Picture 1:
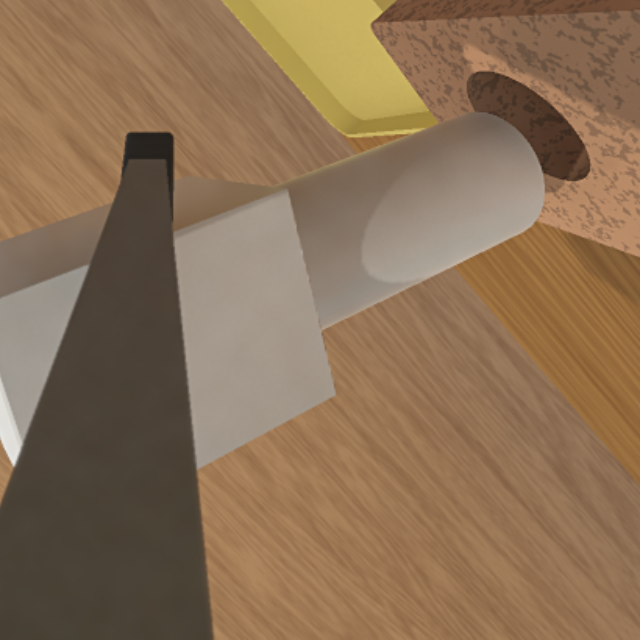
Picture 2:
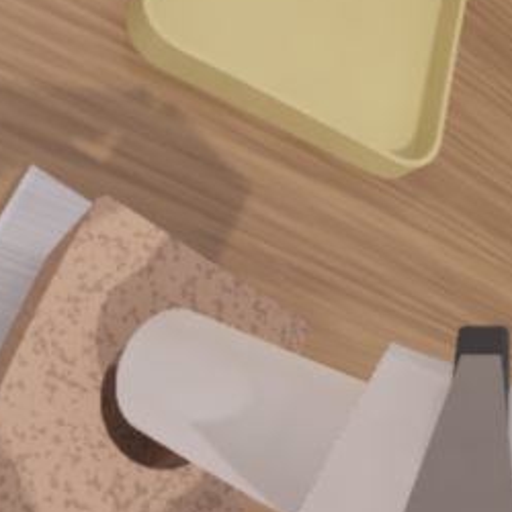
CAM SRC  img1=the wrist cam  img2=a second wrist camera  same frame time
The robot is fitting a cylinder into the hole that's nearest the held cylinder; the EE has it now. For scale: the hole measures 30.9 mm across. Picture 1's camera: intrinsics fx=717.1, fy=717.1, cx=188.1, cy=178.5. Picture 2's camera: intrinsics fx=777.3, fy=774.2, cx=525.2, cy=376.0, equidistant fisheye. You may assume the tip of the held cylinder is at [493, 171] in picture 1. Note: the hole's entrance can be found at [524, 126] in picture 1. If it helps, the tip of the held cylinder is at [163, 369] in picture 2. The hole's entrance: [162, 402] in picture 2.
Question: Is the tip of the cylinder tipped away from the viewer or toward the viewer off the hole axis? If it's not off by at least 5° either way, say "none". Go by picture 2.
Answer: toward
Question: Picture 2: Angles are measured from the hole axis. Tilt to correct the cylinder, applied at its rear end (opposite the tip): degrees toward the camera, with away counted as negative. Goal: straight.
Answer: 10.6°
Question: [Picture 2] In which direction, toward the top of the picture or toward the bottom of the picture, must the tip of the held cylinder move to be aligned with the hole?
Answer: down
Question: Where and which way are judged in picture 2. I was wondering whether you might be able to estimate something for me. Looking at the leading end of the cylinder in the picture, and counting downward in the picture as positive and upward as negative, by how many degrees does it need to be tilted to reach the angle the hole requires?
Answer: +28.7°
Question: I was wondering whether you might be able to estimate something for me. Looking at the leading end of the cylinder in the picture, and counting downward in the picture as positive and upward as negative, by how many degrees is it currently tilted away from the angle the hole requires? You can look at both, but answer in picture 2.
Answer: -28.7°
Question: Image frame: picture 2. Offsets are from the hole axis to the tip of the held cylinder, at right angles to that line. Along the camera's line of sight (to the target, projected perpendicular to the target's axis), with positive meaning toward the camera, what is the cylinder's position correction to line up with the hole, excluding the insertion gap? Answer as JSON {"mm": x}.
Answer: {"mm": -1.1}
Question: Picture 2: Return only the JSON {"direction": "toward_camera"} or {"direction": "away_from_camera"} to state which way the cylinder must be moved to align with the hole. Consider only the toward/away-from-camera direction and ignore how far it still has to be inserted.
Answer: {"direction": "away_from_camera"}
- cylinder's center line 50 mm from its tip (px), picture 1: [308, 251]
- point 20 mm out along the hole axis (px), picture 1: [455, 191]
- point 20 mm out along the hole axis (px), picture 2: [196, 393]
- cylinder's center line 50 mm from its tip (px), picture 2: [331, 452]
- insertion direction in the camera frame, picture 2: [-0.74, 0.13, 0.66]
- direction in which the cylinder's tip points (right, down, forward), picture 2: [-0.87, -0.31, 0.39]
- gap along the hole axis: 9.2 mm
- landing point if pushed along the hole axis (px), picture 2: [149, 374]
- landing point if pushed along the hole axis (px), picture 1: [524, 143]
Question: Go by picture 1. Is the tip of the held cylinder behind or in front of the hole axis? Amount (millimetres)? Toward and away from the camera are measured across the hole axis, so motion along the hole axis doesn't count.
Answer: behind, 6.7 mm
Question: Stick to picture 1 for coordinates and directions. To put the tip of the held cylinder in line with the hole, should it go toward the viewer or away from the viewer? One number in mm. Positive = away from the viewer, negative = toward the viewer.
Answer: -6.7
